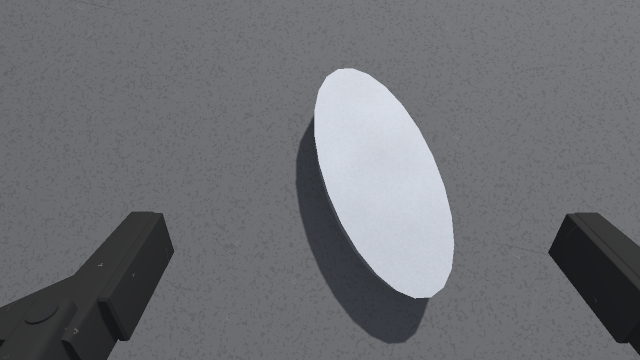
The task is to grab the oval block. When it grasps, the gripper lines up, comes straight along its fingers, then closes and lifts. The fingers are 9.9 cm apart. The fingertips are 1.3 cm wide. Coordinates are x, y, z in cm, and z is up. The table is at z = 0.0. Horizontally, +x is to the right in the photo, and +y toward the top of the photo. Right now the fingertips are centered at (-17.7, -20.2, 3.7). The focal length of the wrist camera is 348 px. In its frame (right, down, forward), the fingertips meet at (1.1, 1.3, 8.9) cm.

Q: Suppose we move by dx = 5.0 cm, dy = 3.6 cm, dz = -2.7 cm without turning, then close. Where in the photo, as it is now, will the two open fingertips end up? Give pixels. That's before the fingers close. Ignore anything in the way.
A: (350, 135) and (632, 135)

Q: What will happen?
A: A finger hits the oval block on the way in.
